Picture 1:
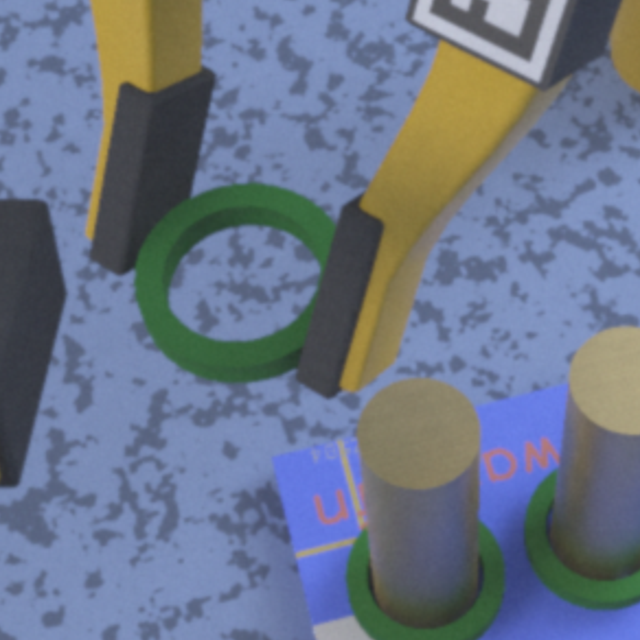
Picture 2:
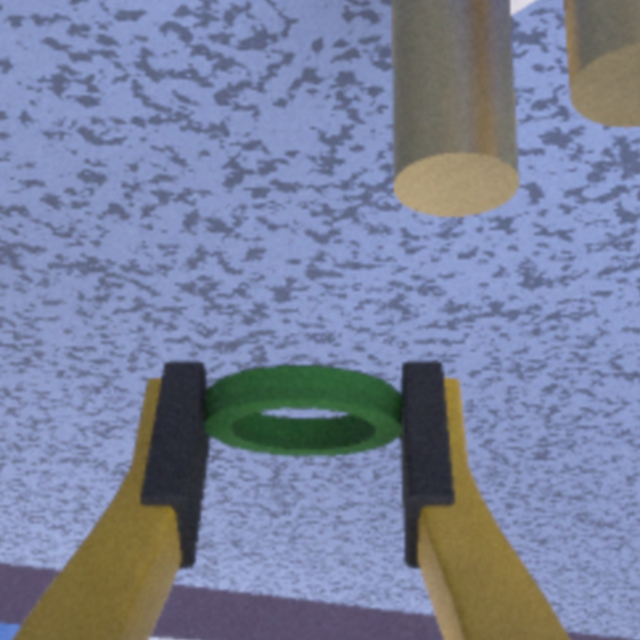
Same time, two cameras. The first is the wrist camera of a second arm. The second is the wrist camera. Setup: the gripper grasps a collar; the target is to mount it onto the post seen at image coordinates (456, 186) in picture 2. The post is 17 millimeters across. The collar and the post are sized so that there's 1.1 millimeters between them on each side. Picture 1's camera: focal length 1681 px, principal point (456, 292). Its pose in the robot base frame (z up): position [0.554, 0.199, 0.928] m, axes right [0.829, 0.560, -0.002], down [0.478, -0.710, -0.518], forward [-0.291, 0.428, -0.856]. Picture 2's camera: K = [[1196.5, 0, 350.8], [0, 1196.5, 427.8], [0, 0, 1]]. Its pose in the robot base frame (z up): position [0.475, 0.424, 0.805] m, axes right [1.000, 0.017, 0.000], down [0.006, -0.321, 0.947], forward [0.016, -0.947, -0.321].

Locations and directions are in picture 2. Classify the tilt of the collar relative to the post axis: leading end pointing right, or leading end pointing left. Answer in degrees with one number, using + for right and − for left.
1

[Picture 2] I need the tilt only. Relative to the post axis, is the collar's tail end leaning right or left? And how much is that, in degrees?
left, 1°

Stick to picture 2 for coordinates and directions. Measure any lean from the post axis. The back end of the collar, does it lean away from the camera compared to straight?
Yes

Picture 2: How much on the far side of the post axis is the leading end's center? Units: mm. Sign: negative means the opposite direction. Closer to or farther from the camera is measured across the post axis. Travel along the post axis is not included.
6.1

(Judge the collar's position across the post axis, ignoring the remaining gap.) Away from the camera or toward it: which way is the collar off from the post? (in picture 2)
away
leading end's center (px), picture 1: (246, 291)
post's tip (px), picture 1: (418, 432)
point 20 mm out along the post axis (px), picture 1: (415, 361)
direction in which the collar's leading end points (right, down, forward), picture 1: [0.03, 0.50, 0.87]
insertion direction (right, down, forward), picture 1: [0.00, 0.52, 0.86]
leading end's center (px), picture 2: (304, 397)
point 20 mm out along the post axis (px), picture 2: (460, 321)
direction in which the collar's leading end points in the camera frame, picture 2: [0.01, -0.96, 0.29]
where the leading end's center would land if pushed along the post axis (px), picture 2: (306, 210)
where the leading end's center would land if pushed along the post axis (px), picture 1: (268, 395)

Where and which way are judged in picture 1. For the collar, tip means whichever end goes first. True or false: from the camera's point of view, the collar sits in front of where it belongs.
False

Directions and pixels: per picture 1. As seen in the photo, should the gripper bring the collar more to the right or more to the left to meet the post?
It should bring it more to the right.
